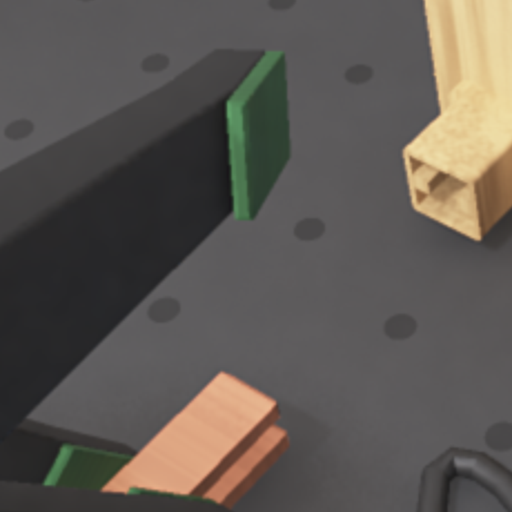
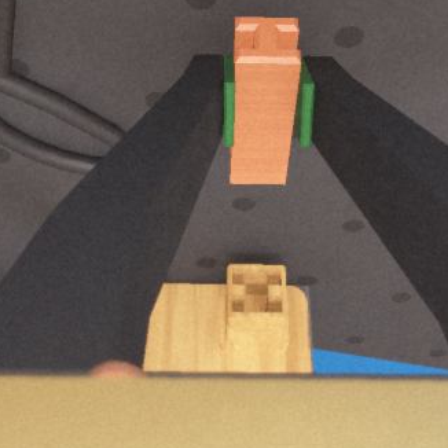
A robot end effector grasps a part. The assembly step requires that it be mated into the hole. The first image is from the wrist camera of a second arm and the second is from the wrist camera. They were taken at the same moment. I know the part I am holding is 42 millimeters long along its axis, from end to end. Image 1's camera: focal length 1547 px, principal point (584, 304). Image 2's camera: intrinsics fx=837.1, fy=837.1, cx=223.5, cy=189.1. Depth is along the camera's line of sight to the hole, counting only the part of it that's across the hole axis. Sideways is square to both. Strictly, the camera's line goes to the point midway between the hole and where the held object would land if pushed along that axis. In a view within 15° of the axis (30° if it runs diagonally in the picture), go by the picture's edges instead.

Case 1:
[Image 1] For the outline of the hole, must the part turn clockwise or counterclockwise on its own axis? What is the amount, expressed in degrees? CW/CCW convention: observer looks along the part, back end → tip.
0.2° clockwise

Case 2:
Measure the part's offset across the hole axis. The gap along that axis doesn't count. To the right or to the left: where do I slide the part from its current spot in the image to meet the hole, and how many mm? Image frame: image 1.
To the left, 3.5 mm

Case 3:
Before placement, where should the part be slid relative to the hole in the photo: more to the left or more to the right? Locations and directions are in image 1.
It should be slid more to the left.
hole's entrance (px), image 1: (442, 195)
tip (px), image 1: (259, 406)
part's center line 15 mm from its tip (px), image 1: (201, 465)
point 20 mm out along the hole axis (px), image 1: (378, 259)
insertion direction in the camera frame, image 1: [0.56, -0.65, 0.52]
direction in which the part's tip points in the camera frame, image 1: [0.56, -0.65, 0.52]
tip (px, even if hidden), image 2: (256, 164)
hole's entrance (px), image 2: (256, 290)
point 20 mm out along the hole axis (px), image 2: (260, 254)
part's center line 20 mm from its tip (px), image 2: (261, 109)
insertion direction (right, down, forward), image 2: [-0.02, 0.58, 0.81]
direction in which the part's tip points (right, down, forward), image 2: [-0.02, 0.58, 0.81]
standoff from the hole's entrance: 57.7 mm
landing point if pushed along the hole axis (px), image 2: (246, 283)
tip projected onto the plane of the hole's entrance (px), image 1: (455, 208)
